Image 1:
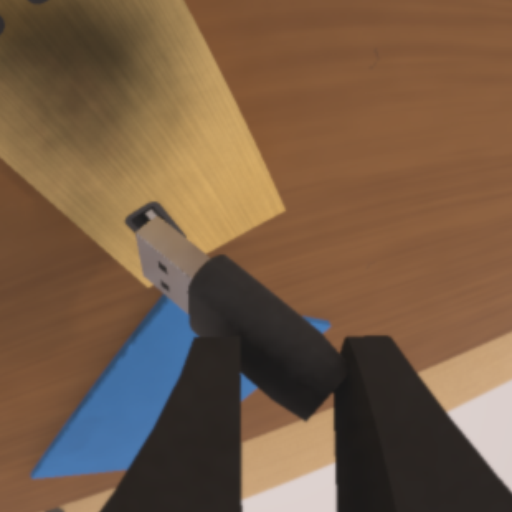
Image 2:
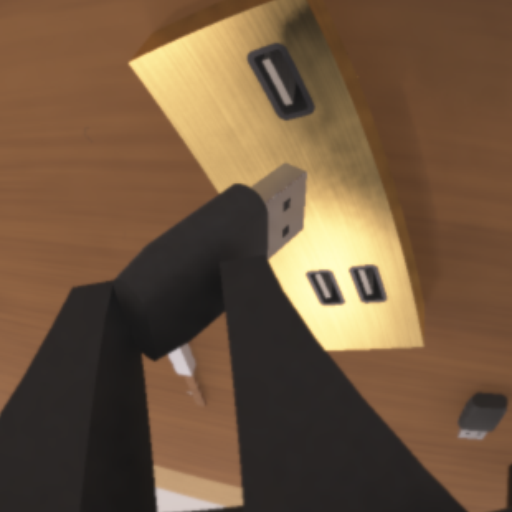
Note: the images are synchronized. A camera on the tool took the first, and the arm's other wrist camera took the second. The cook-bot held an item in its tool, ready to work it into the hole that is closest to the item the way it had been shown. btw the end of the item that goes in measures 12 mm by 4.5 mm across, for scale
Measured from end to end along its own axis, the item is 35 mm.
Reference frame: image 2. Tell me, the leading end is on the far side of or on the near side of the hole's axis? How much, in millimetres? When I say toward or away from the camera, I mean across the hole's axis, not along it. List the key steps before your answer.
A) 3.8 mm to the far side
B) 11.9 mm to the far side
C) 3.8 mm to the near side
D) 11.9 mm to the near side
Image 2: leading end at (295, 196), hole at (281, 83)
Image 1: leading end at (149, 246), hole at (157, 230)
Let g be the gap along the axis, d the offset away from image 2's camera, and s the offset to the right in image 2
s ≈ 6.1 mm
In image 2 it looks 17.4 mm out along the axis: 0.5 g + 0.86 d - 0.06 s = 17.4
In image 1 it looks 2.0 mm out along the axis: 0.73 g - 0.65 d - 0.21 s = 2.0
Solving: g = 15.1 mm, d = 11.9 mm
So: B
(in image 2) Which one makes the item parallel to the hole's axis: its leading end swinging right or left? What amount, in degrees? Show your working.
Leading end at (295, 196)
30 mm back along its center line: (164, 300)
If it were straight, that would be at (259, 354)
The difference has a component of 107.4 px left
At about 7.56 px/mm, that's 107.4 / 7.56 = 14.2 mm
Its rear end leans asin(14.2 / 30) = 28° that way, so its leading end points right
So: Left, 28 degrees
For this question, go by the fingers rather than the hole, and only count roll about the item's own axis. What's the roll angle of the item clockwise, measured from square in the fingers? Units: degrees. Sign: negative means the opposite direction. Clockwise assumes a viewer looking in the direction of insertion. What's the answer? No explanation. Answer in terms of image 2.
7
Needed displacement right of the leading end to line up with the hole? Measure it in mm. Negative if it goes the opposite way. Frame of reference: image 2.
-6.1
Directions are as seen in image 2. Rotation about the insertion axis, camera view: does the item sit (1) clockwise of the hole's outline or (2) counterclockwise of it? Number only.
1
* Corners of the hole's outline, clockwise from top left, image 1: (129, 219), (153, 205), (182, 239), (160, 252)
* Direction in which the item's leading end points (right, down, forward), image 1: [-0.75, -0.64, 0.17]
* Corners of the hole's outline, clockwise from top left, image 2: (252, 57), (279, 48), (309, 108), (283, 115)
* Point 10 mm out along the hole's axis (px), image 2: (274, 113)
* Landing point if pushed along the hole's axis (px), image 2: (304, 143)
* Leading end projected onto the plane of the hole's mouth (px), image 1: (128, 187)
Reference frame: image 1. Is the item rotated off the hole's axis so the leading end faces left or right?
Left
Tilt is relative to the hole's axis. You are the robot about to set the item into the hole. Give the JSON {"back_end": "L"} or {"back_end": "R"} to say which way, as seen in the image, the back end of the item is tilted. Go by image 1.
{"back_end": "R"}
